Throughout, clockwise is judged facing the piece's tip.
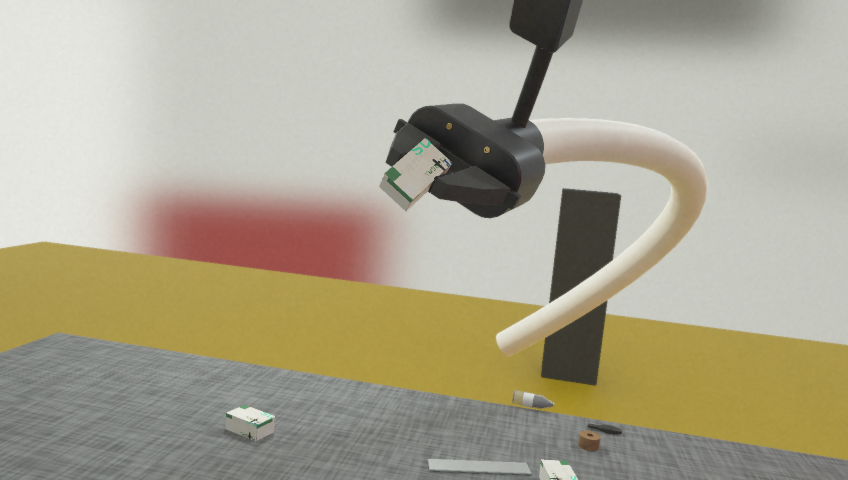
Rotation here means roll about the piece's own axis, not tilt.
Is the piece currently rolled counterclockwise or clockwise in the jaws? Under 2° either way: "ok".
clockwise

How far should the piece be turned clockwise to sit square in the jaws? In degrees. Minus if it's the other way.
-15
